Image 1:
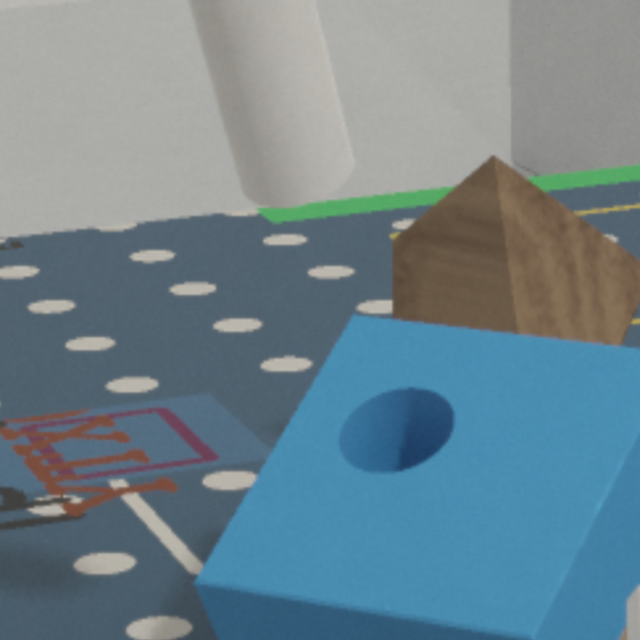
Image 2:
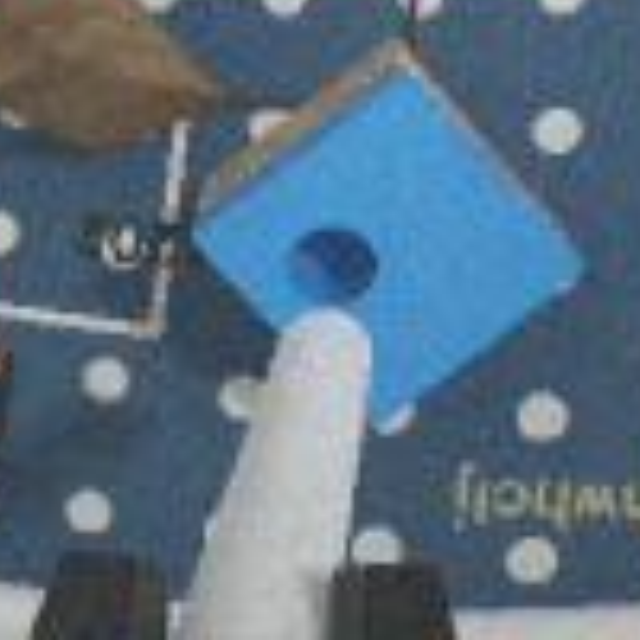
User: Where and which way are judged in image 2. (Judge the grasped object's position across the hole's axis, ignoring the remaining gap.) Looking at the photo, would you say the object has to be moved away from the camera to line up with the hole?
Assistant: No
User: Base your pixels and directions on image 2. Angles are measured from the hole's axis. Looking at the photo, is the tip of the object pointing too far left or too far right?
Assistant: It's pointing too far right.
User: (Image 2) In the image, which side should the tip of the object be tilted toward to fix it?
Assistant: Left
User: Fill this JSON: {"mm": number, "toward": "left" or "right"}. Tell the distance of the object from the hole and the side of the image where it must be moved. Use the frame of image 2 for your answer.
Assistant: {"mm": 0.8, "toward": "right"}
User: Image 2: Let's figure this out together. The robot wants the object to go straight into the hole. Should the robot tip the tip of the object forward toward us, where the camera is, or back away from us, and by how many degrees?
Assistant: Forward toward us, 4 degrees.
